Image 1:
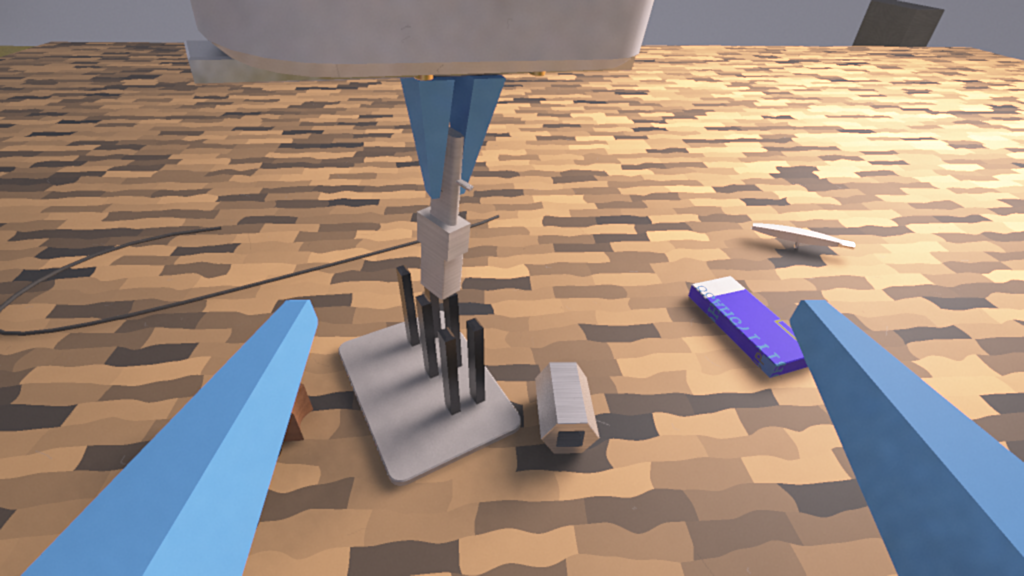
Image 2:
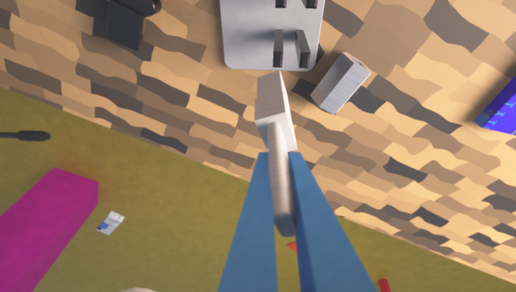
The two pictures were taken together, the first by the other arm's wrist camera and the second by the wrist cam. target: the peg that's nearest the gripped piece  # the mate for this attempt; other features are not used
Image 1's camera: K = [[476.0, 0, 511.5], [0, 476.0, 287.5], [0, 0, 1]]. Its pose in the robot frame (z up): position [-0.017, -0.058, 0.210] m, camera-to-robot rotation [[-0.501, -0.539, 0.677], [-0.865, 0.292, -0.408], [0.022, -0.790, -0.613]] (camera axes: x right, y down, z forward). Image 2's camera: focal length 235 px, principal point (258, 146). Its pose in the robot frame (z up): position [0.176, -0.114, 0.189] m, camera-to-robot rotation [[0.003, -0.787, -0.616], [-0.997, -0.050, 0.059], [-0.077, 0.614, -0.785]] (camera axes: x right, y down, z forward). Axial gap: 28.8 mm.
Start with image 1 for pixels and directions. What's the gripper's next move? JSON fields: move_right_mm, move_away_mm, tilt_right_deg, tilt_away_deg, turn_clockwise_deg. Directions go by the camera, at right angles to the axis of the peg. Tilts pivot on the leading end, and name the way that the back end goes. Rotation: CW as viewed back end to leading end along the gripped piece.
{"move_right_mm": 0.9, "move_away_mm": 2.9, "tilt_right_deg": -6, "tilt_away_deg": 3, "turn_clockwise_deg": 18}

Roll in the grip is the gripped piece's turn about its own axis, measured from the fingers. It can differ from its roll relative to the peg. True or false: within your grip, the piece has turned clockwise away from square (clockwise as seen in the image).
False

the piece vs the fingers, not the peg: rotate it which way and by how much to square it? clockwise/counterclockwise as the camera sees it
clockwise, 18°
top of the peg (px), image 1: (446, 332)
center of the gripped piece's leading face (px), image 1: (440, 286)
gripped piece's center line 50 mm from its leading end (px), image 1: (445, 177)
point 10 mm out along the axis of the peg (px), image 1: (444, 315)
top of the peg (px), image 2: (277, 60)
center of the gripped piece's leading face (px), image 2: (272, 86)
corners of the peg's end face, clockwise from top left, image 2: (275, 54), (280, 55), (279, 65), (275, 65)
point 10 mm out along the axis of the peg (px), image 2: (277, 67)
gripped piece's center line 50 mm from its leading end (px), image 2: (280, 172)
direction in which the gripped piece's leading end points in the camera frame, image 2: [0.00, -0.69, 0.73]
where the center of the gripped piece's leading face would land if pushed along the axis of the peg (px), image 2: (274, 64)
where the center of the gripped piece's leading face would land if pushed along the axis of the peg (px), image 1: (444, 337)

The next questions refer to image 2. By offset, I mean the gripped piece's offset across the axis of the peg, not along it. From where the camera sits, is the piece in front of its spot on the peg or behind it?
behind
